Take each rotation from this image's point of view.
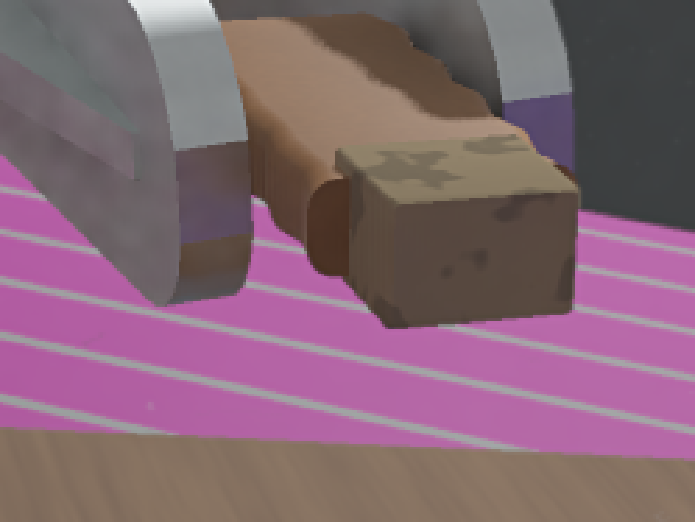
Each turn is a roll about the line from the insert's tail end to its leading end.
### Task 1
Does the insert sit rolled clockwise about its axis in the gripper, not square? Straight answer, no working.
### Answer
yes
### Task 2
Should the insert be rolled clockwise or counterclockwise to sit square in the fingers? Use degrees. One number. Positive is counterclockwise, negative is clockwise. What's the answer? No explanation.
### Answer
4.1
